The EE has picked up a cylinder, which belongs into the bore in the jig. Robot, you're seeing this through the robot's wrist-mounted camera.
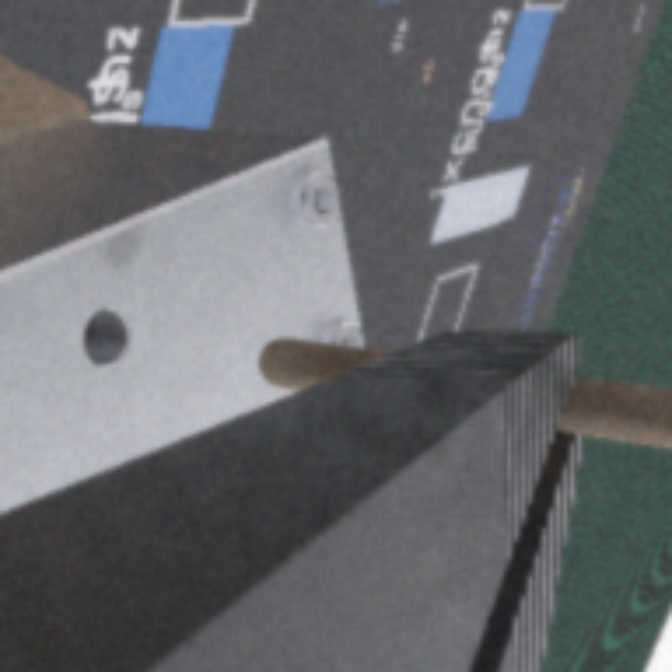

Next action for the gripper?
It's lined up and straight, so slide it straight in.
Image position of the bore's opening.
(107, 338)
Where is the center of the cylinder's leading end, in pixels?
(264, 360)
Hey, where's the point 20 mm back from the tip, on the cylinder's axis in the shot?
(448, 386)
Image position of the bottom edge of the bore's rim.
(103, 365)
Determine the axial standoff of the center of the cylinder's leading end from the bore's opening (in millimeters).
18.9 mm
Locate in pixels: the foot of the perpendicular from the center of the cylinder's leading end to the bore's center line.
(263, 360)
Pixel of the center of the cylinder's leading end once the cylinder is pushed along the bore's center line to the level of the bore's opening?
(108, 337)
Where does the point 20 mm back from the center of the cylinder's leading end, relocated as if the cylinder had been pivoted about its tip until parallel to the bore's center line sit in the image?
(448, 386)
